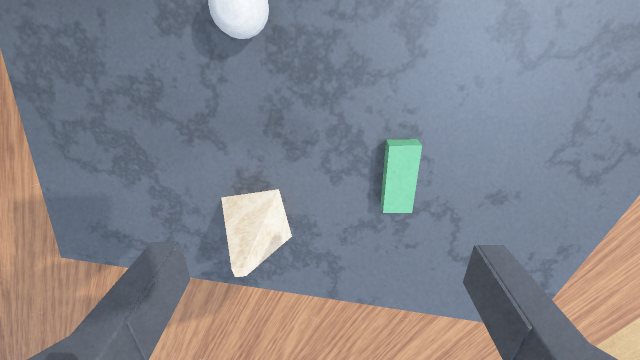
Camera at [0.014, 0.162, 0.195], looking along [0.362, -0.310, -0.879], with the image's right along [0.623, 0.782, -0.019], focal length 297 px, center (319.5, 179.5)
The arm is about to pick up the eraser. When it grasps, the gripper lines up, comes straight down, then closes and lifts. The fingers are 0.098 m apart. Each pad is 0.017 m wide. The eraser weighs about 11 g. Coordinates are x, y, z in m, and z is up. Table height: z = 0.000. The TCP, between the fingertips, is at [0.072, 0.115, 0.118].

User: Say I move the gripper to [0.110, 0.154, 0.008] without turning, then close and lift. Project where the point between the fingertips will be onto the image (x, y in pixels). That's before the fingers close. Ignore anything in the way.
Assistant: [404, 152]

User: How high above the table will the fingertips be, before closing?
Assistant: 0.008 m

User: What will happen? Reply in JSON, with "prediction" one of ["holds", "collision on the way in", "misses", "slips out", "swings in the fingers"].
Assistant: {"prediction": "holds"}

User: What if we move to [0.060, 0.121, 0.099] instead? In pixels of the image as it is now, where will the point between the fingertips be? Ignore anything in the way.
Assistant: [317, 202]

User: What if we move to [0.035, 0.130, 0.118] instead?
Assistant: [283, 161]

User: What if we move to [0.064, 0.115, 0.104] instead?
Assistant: [311, 223]

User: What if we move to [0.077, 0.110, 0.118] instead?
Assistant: [321, 277]

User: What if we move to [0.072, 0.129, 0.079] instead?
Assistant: [349, 187]

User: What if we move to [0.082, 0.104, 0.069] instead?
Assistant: [319, 216]

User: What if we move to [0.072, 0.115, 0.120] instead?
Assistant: [325, 266]

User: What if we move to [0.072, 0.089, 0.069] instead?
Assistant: [286, 218]
